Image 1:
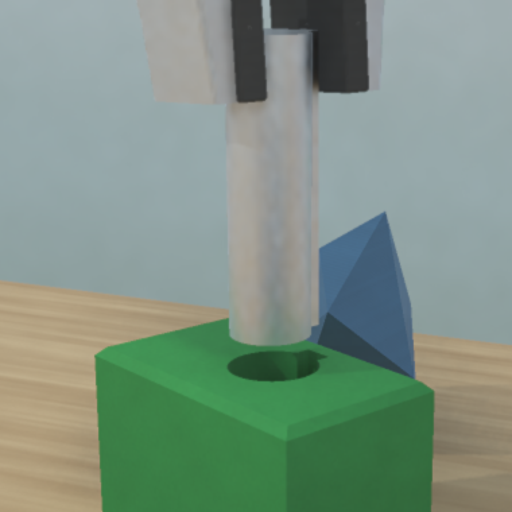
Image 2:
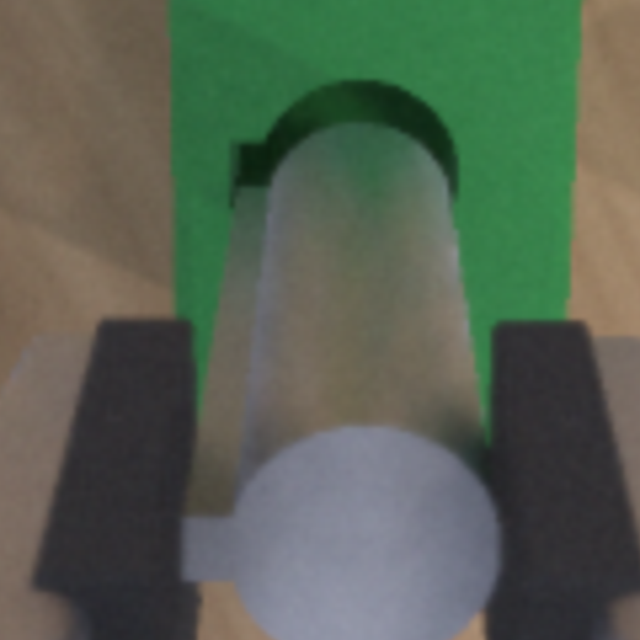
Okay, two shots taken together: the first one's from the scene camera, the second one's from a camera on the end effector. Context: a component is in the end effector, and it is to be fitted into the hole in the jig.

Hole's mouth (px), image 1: [273, 365]
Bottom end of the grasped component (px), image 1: [270, 332]
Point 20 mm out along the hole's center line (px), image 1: [272, 270]
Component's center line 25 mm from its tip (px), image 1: [269, 211]
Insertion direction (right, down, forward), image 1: [-0.03, 0.96, 0.27]
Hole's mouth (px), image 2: [359, 175]
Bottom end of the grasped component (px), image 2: [359, 210]
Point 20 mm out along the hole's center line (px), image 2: [360, 254]
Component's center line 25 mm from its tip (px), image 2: [360, 321]
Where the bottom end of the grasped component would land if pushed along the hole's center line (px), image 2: [358, 185]
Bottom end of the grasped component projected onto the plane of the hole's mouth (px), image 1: [270, 364]
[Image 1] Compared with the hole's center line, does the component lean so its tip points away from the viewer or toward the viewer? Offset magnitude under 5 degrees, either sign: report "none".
none
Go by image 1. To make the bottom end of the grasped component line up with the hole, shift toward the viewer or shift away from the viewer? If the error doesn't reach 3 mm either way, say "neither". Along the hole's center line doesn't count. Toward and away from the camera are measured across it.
neither
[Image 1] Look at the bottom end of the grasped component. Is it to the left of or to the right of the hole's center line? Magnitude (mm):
1 mm left
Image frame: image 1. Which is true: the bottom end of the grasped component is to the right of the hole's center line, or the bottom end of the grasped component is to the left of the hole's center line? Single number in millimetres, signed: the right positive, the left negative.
-1
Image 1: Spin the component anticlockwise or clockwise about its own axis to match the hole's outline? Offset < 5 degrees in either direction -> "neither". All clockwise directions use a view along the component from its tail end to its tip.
neither
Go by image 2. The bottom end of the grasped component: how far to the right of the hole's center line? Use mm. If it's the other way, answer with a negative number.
0
